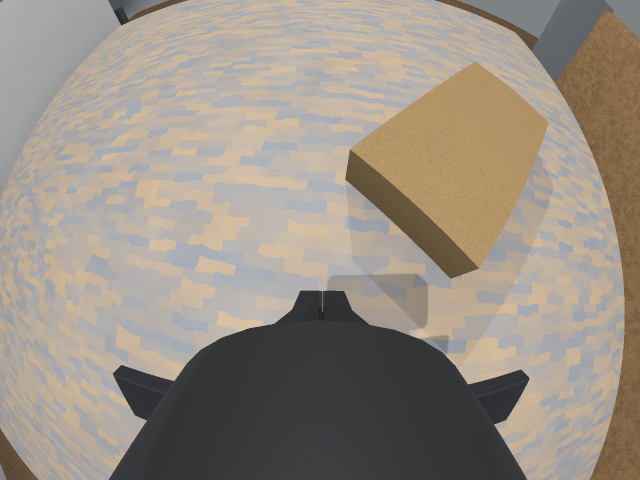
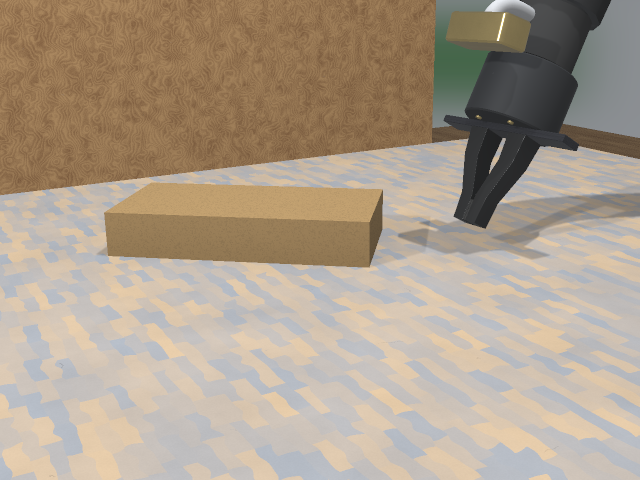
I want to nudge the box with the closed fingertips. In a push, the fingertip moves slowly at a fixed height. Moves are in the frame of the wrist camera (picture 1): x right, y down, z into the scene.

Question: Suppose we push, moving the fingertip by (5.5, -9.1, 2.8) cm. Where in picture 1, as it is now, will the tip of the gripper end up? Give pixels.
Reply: (401, 157)

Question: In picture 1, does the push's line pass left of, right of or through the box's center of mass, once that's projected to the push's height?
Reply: Left of it

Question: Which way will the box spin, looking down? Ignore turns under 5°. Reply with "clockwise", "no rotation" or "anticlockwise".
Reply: clockwise
